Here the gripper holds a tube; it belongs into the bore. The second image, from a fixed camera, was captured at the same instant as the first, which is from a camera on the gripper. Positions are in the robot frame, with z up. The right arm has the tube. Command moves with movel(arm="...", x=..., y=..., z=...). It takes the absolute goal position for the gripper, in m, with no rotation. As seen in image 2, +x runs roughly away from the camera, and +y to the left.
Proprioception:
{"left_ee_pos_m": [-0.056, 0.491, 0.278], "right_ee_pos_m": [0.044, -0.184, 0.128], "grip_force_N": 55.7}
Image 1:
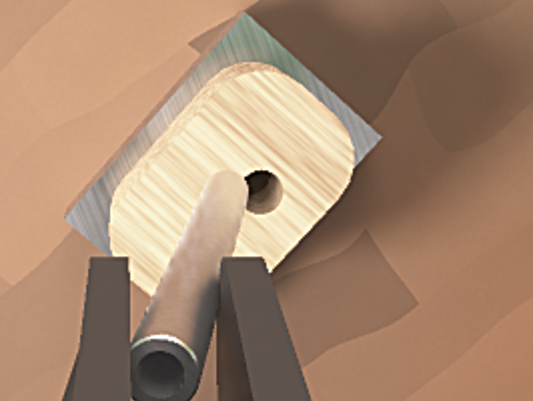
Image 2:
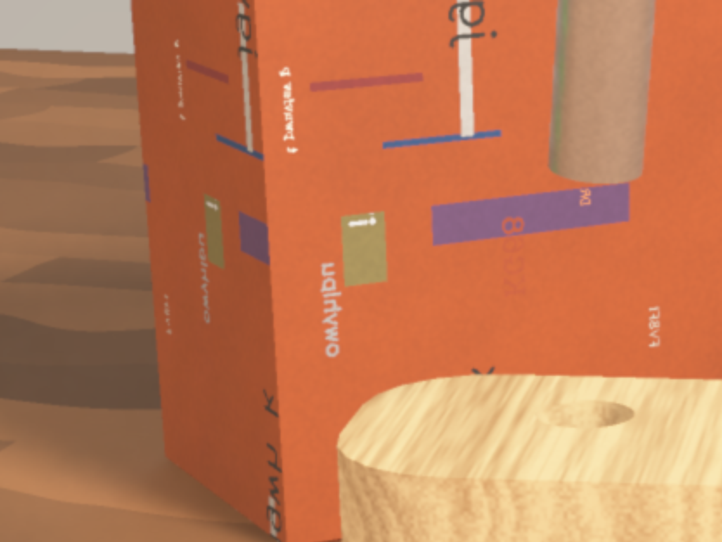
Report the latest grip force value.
55.7 N
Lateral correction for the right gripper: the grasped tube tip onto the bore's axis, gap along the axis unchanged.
movel(arm="right", x=0.054, y=-0.182, z=0.128)
